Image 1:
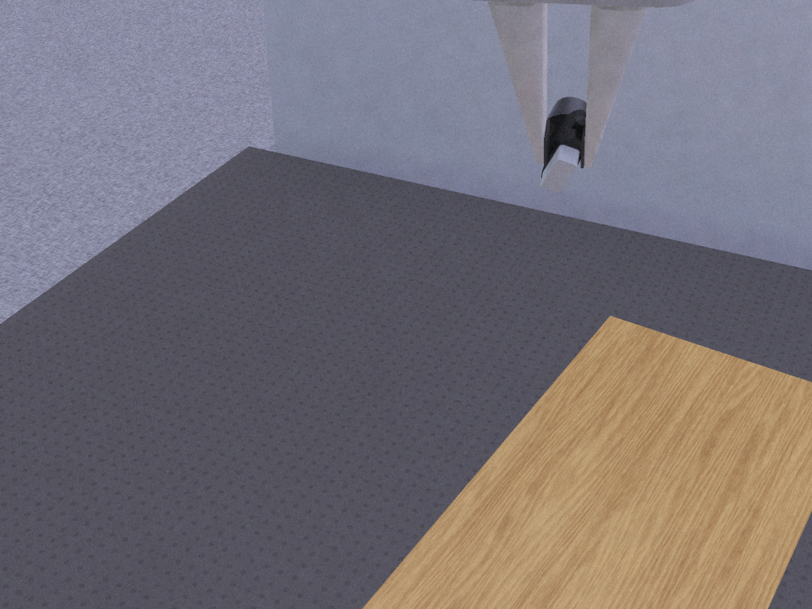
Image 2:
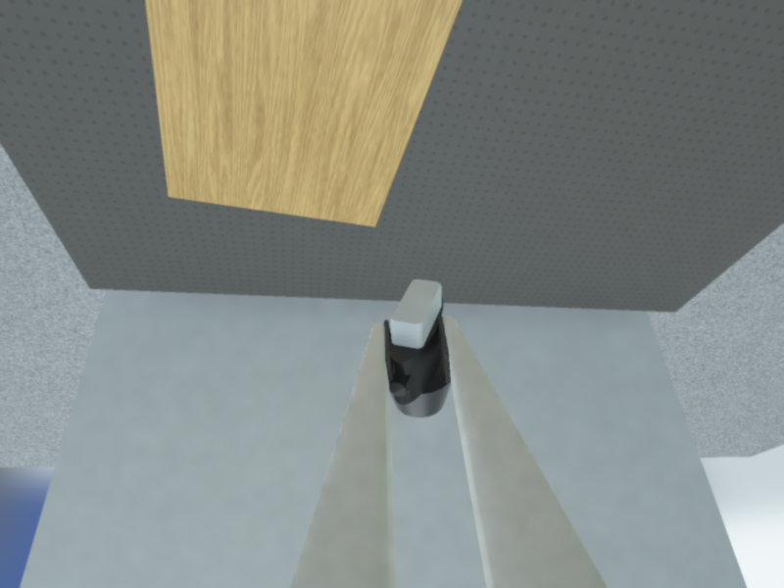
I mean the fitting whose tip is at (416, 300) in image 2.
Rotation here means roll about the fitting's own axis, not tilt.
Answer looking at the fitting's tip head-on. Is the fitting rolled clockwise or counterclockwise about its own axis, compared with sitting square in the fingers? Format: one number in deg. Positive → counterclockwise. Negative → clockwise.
-21
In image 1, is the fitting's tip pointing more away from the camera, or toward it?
Toward
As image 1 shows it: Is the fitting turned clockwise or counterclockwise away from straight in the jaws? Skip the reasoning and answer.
Clockwise
